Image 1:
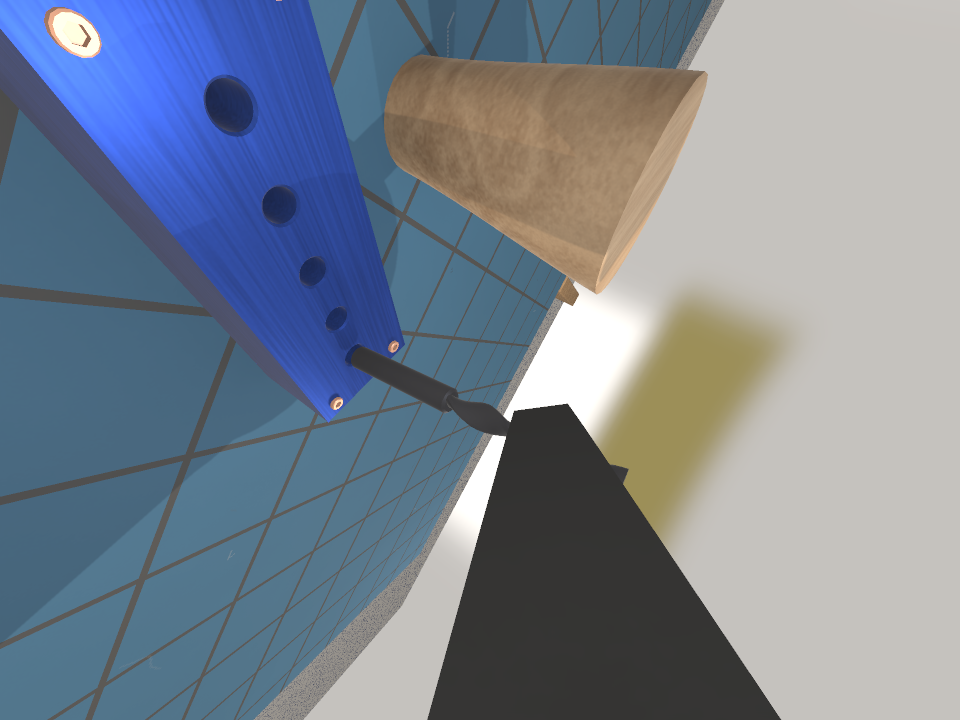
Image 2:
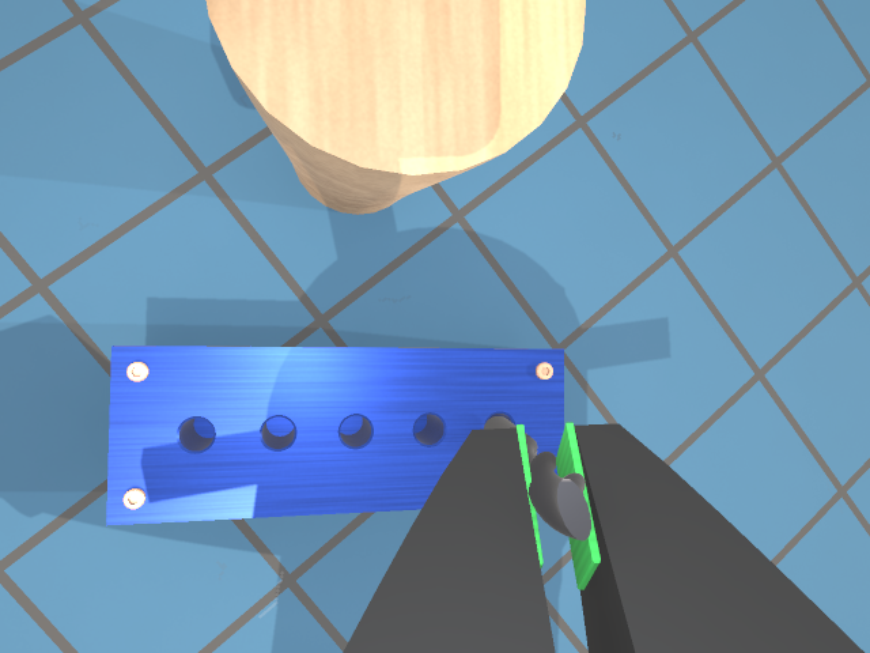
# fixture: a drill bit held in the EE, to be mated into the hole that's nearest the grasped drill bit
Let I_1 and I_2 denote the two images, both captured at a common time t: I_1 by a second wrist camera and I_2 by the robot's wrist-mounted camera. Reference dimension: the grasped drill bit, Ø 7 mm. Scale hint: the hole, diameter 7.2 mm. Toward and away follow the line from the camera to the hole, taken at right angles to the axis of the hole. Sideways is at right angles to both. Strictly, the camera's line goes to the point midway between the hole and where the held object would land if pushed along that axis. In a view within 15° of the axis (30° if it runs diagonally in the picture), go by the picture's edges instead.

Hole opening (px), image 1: [355, 355]
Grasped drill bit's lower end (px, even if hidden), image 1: [359, 356]
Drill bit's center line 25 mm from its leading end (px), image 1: [419, 386]
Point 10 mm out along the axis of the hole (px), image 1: [379, 370]
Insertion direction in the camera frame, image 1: [-0.82, -0.47, 0.31]
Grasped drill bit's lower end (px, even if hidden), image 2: [497, 430]
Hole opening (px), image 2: [499, 428]
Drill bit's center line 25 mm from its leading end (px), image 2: [510, 443]
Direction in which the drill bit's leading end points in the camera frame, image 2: [0.00, 0.07, 1.00]
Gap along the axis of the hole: 2 mm
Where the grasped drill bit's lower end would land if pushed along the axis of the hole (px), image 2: [495, 429]
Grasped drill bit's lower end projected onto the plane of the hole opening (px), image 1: [353, 353]
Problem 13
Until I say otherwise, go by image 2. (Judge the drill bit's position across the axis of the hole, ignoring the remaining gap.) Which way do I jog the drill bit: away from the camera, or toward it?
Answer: away
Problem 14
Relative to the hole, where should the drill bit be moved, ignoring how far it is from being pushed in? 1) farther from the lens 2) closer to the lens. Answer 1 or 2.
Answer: 1
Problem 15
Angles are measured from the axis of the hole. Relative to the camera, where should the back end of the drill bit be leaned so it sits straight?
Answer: Away from the camera
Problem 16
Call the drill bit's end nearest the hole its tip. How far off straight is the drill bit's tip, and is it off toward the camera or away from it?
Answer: 12°, away from the camera
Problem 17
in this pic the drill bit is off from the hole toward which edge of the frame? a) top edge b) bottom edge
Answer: b
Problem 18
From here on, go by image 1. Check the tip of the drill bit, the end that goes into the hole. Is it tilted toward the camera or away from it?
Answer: Away from it
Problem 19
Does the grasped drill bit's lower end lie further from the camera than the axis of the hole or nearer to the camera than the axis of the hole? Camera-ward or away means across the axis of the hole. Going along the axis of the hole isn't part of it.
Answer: Nearer
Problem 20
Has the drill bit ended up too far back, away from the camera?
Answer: No
